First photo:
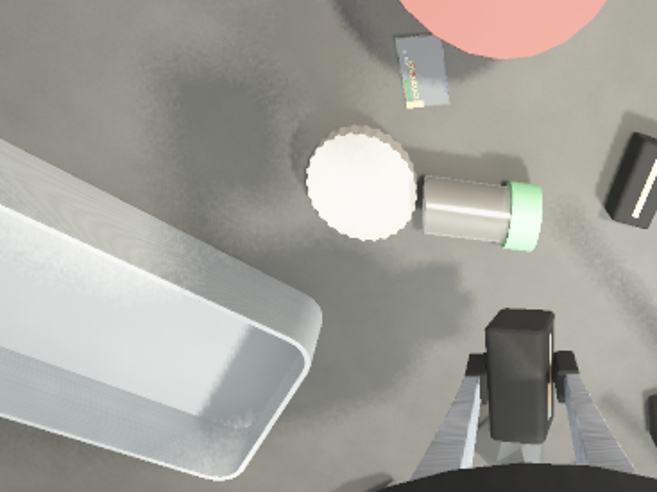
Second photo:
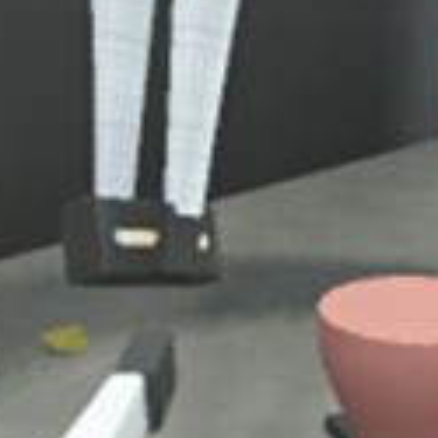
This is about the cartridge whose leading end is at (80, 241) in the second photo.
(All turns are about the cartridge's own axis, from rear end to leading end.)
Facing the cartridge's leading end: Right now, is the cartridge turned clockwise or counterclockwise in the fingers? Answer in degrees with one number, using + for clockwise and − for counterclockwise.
-13
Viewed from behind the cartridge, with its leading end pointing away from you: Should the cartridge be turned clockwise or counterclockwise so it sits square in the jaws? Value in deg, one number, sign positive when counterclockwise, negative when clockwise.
13
